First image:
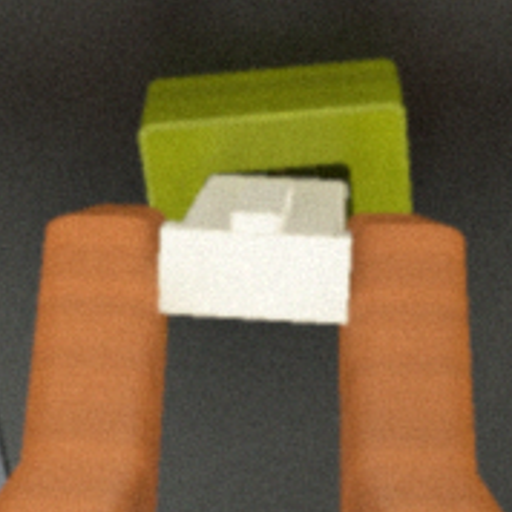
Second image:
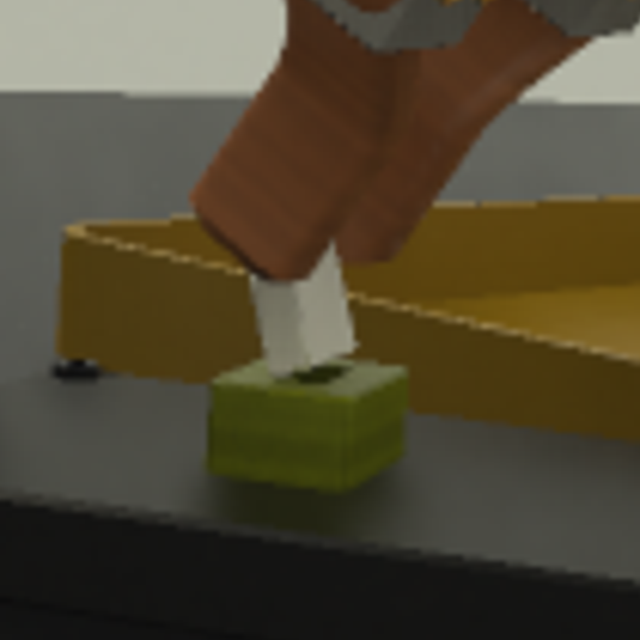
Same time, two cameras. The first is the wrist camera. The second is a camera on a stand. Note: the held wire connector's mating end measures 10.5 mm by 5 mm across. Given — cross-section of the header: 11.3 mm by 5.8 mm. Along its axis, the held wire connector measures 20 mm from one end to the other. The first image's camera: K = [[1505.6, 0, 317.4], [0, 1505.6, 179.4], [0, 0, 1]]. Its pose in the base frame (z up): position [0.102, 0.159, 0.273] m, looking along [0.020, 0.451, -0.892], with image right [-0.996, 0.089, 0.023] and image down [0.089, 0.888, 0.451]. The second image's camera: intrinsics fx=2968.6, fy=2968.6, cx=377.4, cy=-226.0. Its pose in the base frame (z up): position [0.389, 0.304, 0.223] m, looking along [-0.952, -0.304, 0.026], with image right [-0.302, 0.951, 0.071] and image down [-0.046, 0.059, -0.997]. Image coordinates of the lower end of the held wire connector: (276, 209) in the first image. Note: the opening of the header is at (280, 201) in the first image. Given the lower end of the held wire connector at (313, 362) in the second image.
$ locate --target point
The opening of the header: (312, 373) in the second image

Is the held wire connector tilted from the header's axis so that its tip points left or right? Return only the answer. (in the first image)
right
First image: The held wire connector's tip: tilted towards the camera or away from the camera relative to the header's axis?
away
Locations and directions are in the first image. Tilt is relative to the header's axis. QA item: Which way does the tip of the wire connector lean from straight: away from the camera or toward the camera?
The tip leans 16° away from the camera.
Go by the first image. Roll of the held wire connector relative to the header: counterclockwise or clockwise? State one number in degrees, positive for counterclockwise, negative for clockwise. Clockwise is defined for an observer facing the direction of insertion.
-8
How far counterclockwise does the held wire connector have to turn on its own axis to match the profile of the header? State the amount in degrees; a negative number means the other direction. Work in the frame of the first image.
8
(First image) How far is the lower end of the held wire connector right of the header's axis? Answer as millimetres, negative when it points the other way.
-0.3
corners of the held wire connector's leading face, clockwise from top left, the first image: (209, 173), (346, 181), (343, 245), (207, 237)
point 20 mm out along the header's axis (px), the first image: (280, 343)
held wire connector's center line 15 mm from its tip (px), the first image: (260, 257)
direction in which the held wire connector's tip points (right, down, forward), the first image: [0.05, -0.19, 0.98]
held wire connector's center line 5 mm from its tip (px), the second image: (303, 312)
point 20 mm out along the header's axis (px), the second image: (327, 171)
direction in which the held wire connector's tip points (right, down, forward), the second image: [0.21, 0.98, -0.07]
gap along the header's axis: 1.1 mm
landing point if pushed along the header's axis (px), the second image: (312, 374)
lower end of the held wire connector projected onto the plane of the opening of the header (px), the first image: (276, 202)
